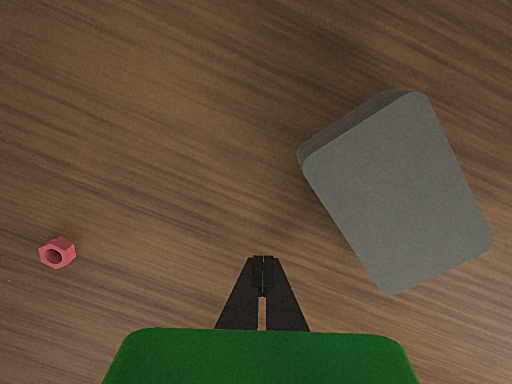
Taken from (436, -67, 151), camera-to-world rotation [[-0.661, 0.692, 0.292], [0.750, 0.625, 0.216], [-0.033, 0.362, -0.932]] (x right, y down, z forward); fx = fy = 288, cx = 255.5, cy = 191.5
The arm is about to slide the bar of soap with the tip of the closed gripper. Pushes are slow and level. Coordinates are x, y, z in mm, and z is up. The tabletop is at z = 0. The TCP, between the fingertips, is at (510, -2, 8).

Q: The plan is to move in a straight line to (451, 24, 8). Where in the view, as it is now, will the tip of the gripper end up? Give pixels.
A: (369, 220)

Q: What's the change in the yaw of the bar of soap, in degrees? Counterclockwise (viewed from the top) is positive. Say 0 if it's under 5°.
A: 22
